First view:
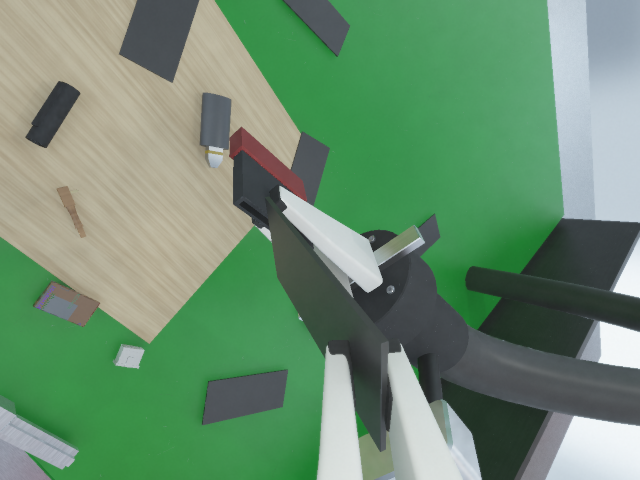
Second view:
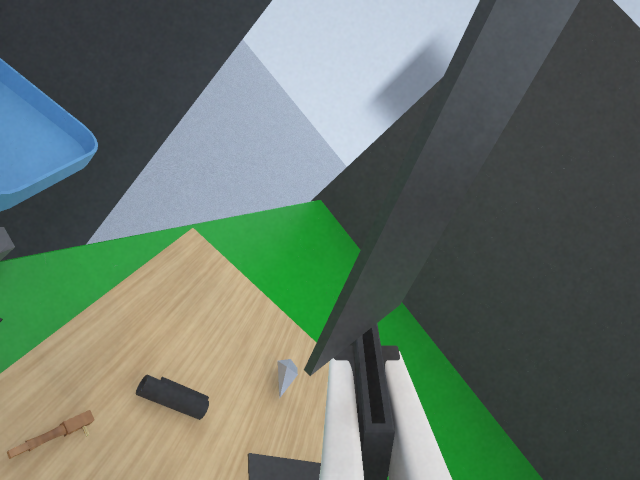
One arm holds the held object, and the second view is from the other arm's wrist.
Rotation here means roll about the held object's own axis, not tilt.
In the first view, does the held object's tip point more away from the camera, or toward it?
Away
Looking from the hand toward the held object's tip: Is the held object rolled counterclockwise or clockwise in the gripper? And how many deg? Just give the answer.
Counterclockwise, 3°
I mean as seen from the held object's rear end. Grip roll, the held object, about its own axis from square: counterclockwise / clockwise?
Counterclockwise
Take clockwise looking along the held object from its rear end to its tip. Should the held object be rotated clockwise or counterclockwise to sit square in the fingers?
Clockwise
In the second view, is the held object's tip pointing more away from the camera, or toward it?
Away
